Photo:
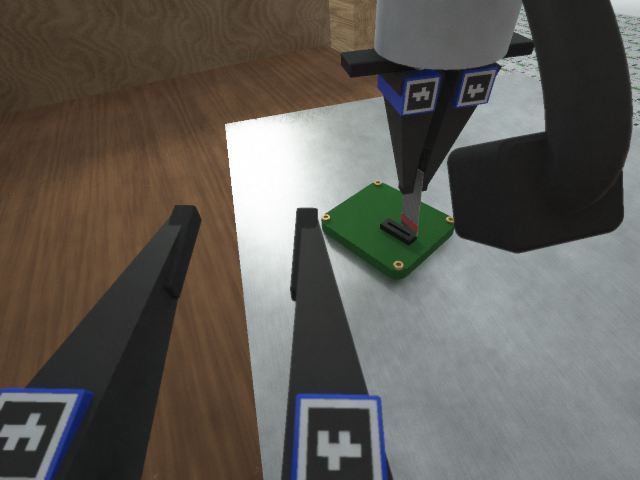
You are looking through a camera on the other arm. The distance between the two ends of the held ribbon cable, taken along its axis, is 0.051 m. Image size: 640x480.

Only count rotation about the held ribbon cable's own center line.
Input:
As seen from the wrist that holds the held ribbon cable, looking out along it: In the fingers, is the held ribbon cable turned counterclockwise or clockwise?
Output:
Counterclockwise
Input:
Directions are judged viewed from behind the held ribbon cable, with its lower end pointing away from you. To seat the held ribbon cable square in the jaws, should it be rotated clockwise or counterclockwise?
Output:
Clockwise
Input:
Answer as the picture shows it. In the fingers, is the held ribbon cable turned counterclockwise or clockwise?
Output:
Counterclockwise
